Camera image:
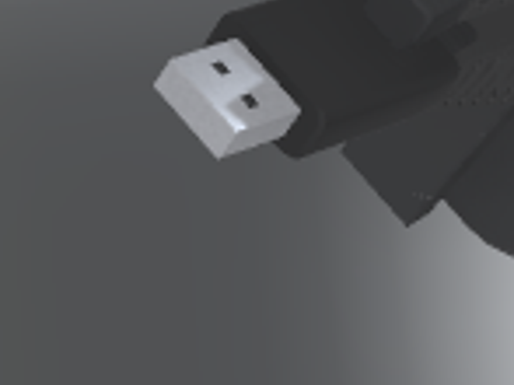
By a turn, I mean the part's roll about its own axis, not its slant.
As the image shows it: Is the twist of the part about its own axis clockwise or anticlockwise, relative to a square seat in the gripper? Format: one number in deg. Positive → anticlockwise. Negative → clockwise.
5
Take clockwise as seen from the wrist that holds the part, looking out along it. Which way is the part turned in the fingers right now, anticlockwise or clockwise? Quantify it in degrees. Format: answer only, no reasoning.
clockwise, 5 deg
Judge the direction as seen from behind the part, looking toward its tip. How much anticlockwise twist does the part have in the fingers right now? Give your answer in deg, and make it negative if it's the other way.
-5
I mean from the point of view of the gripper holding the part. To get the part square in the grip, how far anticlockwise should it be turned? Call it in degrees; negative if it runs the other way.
5
